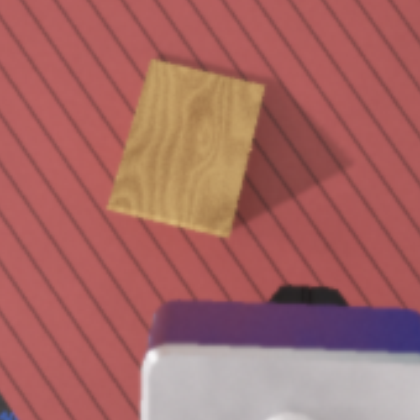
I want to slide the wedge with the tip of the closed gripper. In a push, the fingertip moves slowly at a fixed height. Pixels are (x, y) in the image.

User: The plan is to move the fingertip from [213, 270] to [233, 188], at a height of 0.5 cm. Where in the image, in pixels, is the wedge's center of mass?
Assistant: [184, 165]

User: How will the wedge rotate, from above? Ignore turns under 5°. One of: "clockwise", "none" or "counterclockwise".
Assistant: counterclockwise
